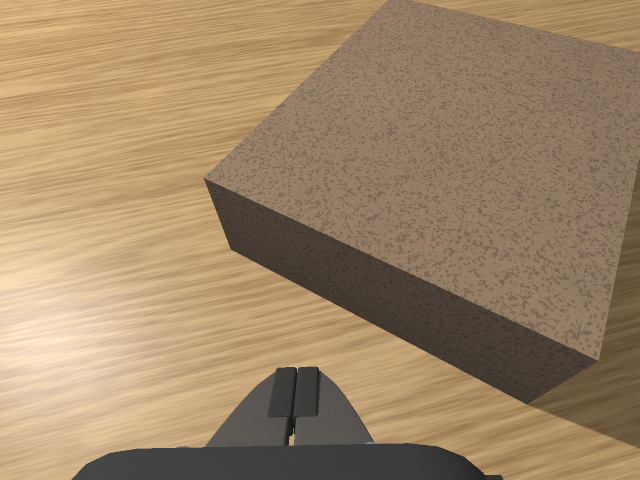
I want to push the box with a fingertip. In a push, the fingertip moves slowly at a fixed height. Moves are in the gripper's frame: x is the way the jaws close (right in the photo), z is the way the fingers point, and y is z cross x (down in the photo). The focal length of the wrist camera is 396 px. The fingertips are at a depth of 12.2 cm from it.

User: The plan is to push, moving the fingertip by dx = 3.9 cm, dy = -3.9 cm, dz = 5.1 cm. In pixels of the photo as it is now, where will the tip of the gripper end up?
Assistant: (398, 211)

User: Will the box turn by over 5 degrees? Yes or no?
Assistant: No

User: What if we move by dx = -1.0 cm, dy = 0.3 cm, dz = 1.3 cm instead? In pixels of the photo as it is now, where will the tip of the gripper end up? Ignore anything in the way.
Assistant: (270, 360)

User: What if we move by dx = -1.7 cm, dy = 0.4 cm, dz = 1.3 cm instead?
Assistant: (249, 364)

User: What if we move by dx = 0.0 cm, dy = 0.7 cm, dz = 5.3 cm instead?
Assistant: (305, 315)
